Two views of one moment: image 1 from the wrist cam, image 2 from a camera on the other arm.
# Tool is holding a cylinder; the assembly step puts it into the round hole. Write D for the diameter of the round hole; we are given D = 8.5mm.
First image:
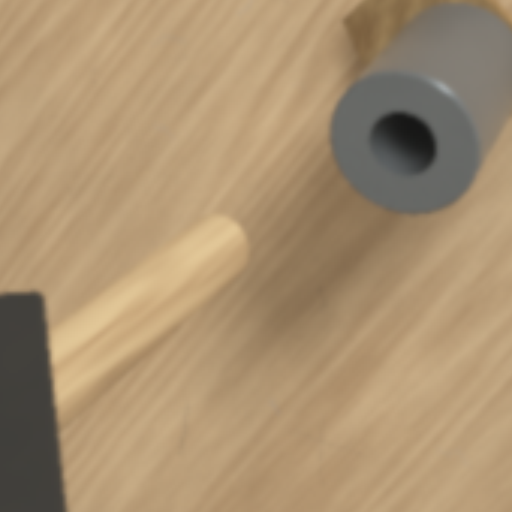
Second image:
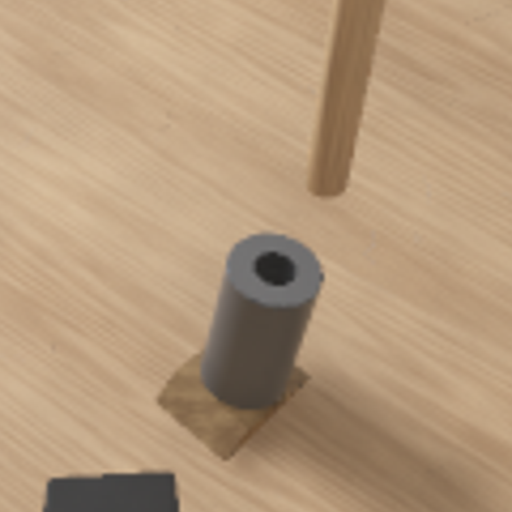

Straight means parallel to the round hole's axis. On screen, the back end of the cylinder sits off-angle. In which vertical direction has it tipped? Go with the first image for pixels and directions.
Up

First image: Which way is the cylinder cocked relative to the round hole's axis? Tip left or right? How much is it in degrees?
1 degree right

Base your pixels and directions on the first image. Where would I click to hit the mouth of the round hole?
(402, 143)

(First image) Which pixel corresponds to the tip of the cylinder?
(217, 247)

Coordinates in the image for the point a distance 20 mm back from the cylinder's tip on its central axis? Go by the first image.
(144, 306)

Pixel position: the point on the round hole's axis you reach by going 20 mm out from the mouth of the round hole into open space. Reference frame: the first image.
(361, 200)

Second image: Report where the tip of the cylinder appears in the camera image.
(325, 181)

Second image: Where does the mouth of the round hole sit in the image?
(275, 268)

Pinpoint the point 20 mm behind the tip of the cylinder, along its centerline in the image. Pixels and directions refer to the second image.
(342, 92)

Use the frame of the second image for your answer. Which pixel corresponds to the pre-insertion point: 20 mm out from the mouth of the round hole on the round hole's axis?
(296, 198)

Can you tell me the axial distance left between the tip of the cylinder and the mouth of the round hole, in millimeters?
36.4

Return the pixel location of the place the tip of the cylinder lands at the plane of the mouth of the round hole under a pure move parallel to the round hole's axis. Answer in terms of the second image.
(282, 316)

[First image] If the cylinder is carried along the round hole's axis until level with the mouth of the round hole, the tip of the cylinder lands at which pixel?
(313, 138)

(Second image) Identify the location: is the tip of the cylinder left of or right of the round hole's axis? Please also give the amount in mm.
3.9 mm right

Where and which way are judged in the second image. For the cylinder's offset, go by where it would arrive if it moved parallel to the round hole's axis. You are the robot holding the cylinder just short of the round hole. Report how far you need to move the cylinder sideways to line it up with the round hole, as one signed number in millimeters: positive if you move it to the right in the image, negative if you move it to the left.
-3.9 mm
